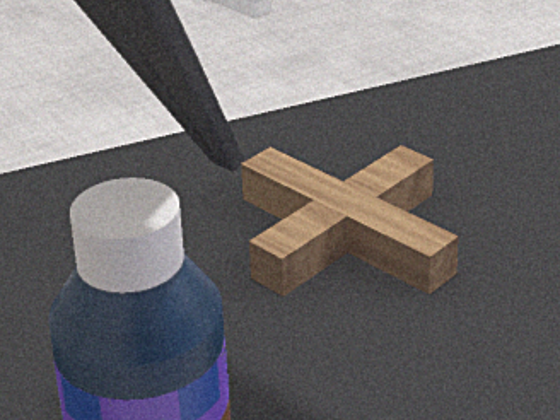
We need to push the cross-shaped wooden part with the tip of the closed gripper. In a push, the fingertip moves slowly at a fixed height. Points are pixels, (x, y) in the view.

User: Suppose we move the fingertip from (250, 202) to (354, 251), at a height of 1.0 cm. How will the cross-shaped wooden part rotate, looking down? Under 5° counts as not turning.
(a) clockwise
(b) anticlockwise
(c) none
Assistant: b
